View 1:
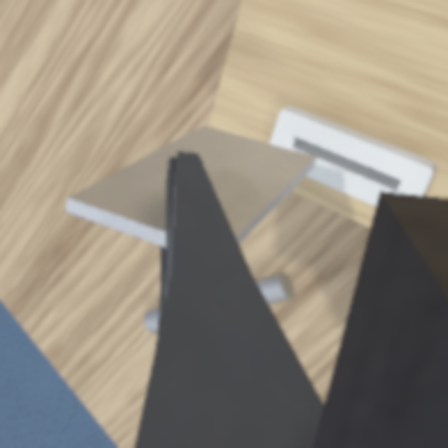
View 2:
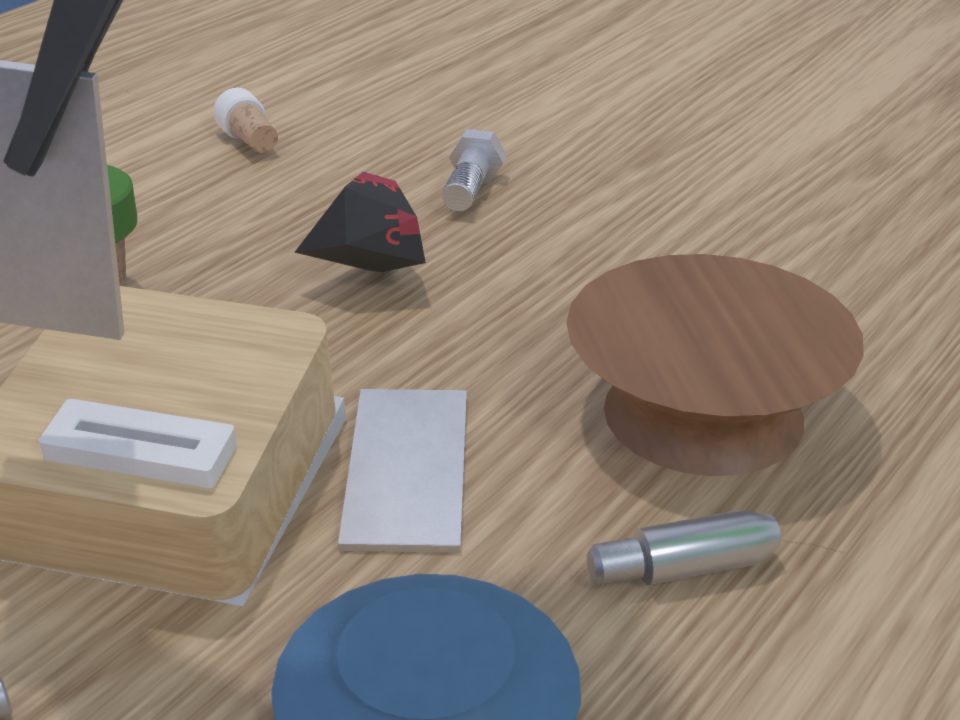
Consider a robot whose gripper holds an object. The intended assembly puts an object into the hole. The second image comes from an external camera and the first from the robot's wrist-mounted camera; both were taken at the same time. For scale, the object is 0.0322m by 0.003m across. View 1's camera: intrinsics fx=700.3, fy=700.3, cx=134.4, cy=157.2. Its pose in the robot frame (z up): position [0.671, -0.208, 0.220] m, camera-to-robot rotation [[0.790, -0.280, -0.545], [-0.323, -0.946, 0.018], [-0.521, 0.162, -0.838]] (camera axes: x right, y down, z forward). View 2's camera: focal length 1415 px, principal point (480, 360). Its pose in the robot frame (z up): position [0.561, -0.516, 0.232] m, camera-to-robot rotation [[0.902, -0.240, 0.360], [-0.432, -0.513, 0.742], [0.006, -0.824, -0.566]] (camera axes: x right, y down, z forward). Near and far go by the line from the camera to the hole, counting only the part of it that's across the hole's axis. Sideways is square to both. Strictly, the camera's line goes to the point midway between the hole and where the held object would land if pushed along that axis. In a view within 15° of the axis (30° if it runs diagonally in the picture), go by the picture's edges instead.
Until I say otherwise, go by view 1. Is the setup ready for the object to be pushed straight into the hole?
Not yet. Tilt the object's rear end 5 degrees left, pivoting on its tip. Turn it 6 degrees clockwise, as seen from its rear end. Move the object 16 mm right and 10 mm down in the image. Then slide it straight in.
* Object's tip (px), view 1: (257, 145)
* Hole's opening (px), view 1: (344, 163)
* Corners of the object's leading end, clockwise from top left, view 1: (204, 125), (317, 156), (314, 167), (202, 135)
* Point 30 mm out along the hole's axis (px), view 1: (308, 193)
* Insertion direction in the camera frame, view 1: [0.54, -0.25, 0.80]
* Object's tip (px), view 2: (58, 327)
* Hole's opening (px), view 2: (136, 433)
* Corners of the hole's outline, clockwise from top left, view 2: (79, 419), (200, 439), (194, 448), (73, 428)
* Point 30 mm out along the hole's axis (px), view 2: (114, 341)
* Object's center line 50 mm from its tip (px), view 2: (32, 148)
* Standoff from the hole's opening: 27 mm
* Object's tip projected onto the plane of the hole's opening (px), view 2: (80, 408)
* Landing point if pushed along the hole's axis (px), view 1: (293, 124)

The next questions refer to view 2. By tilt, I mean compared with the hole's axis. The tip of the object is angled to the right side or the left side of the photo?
It is angled to the left side.

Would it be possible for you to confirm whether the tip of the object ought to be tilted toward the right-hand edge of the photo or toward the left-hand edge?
It ought to be tilted toward the right-hand edge.

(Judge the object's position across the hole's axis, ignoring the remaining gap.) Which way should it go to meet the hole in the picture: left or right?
Right
